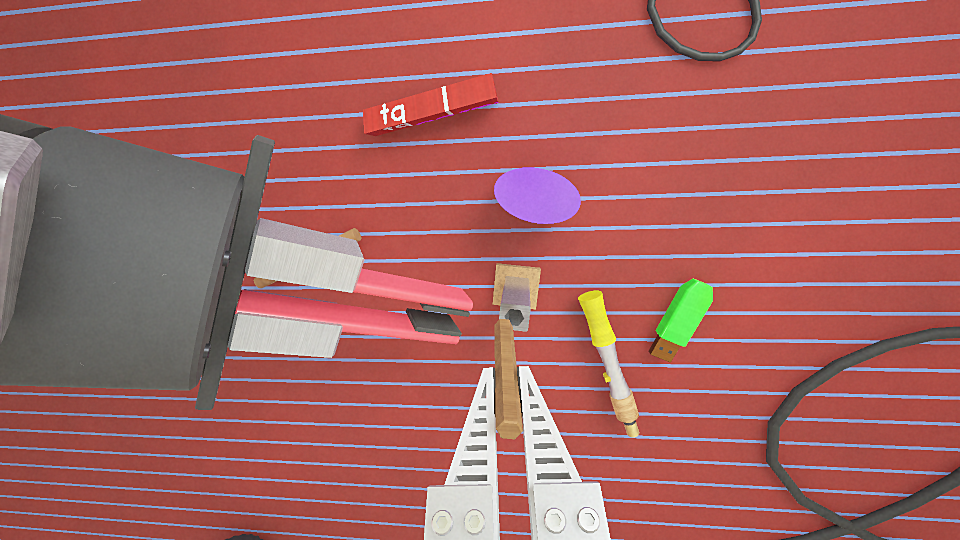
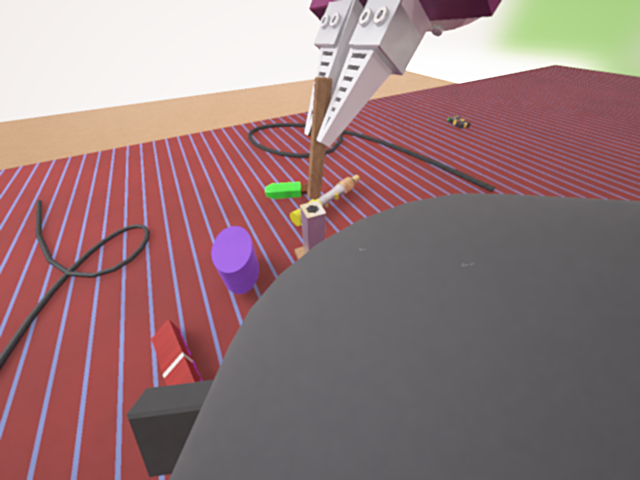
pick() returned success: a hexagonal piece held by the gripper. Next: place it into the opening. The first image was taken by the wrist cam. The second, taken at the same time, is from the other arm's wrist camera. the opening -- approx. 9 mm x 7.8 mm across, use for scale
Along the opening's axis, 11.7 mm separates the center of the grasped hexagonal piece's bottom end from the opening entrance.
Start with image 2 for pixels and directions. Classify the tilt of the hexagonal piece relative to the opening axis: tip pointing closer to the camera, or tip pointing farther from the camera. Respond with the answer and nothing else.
closer

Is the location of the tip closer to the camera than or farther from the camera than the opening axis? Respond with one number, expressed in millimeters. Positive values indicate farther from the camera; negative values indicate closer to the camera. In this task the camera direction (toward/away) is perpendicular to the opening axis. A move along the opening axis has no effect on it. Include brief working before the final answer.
Image 2: tip at x=313, y=197, opening at x=312, y=209
Image 1: tip at x=503, y=325, opening at x=514, y=317
Let g be the gap along the axis, d the offset away from image 2's camera, and s the offset to the right in image 2
s ≈ 0.9 mm
In image 2 it looks 6.6 mm out along the axis: 0.78 g + 0.62 d = 6.6
In image 1 it looks -4.2 mm across the axis (right is positive): 0.92 d - 0.39 s = -4.2
Solving: g = 11.8 mm, d = -4.2 mm
Answer: -4.2

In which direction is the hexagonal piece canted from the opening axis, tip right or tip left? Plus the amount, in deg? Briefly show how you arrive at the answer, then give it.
Tip at x=313, y=197
50 mm back along its center line: x=322, y=93
If it were straight, that would be at x=310, y=96
The difference has a component of 11.9 px right
At about 2.37 px/mm, that's 11.9 / 2.37 = 5.0 mm
Its rear end leans asin(5.0 / 50) = 6° that way, so its tip points left
Answer: 6° left

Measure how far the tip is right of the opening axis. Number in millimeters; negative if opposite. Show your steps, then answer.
Tip at x=313, y=197, opening at x=312, y=209
Gap along the axis ≈ 11.7 mm
Pushed straight in, it lands at x=314, y=213
Its miss has a component of 1.5 px right
Scale that way ≈ 1.64 px/mm
Offset = 1.5 / 1.64 = 0.9 mm
Answer: 0.9

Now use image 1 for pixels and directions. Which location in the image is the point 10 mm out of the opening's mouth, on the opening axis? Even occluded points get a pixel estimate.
x=513, y=326

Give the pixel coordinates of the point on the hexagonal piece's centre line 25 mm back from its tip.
x=505, y=362

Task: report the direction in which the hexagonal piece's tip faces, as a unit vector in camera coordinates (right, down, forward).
[0.03, -0.39, 0.92]

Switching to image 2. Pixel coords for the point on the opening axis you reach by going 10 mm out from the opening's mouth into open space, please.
x=312, y=195

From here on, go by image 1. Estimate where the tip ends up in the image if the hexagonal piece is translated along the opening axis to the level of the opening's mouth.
x=504, y=315
